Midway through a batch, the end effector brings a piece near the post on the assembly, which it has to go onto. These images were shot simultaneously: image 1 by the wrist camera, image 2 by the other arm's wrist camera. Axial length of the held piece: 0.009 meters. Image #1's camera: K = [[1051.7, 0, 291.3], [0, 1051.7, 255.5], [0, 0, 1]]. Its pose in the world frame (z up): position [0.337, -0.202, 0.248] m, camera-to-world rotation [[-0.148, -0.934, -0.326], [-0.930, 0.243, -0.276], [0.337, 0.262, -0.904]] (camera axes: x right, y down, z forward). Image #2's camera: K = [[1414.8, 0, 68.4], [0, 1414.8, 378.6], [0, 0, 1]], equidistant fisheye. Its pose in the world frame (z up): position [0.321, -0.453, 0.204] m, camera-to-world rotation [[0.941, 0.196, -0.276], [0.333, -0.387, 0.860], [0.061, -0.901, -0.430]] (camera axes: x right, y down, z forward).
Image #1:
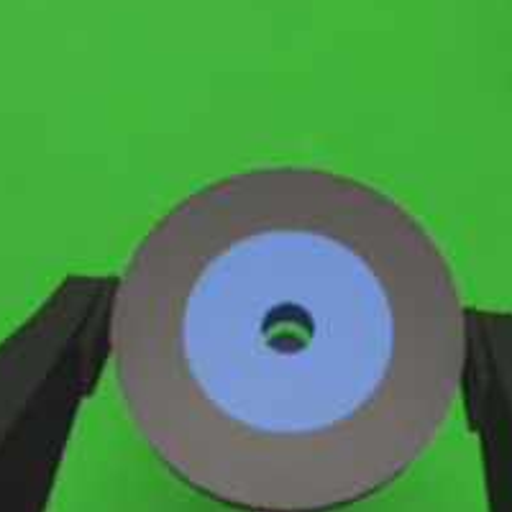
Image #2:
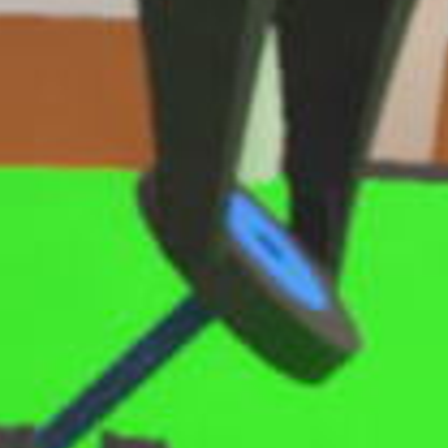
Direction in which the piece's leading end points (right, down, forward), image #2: [-0.69, 0.63, 0.36]
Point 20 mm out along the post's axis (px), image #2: (298,219)
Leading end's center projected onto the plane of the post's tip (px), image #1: (286,354)
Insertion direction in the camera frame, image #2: [-0.69, 0.63, 0.36]
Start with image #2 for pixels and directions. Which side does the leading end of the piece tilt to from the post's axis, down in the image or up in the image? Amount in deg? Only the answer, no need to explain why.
0.0°
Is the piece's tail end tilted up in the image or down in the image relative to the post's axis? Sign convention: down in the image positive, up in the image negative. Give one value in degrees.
0.0
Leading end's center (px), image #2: (228,282)
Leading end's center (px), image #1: (287,346)
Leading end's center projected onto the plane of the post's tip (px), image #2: (209,299)
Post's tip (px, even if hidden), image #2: (210,299)
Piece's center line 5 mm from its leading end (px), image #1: (287,336)
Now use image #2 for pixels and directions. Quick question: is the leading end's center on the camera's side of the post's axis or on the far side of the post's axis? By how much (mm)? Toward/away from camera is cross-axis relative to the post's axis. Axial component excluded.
Camera's side, 0.1 mm
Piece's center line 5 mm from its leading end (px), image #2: (250,262)
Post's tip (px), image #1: (286,354)
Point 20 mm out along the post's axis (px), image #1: (288,313)
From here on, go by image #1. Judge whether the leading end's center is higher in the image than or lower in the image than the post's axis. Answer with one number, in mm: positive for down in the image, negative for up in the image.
0.0
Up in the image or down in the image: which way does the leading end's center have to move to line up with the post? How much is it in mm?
0.0 mm
